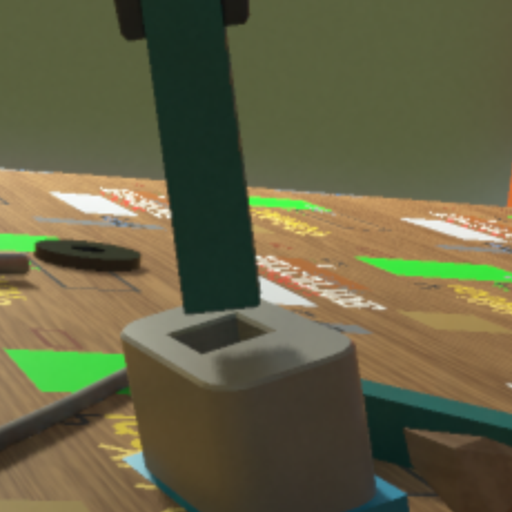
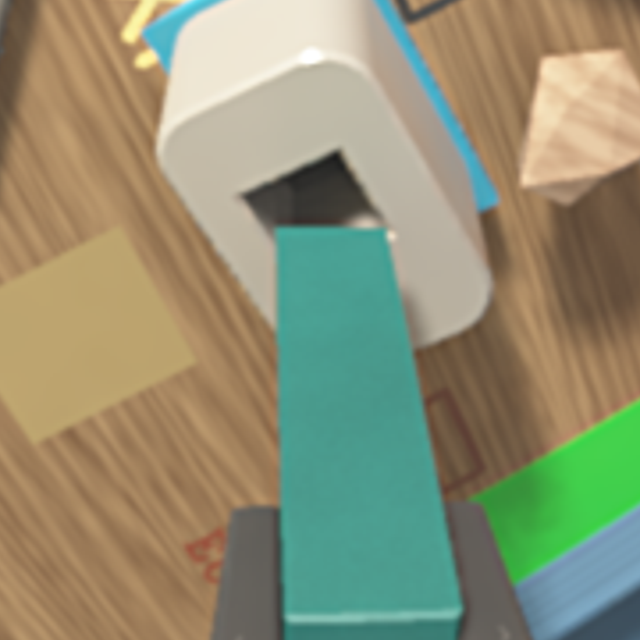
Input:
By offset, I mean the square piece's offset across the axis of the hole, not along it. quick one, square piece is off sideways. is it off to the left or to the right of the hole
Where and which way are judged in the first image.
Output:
to the right
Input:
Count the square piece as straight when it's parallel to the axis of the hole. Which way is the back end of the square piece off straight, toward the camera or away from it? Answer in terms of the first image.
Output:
Away from the camera, by 8°.
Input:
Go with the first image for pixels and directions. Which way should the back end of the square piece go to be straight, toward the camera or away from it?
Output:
Toward the camera, by 8°.
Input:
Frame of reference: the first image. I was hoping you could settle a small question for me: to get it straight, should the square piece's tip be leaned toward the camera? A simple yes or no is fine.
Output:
No
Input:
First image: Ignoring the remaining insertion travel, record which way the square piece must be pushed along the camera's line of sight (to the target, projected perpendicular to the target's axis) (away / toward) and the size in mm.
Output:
Away, 5 mm
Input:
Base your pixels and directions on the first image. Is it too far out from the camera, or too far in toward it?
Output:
Too far in toward the camera, 5 mm.
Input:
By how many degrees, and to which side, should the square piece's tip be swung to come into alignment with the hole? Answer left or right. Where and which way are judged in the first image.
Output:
2 degrees, right
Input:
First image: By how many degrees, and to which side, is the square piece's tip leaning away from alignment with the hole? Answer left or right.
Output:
2 degrees, left
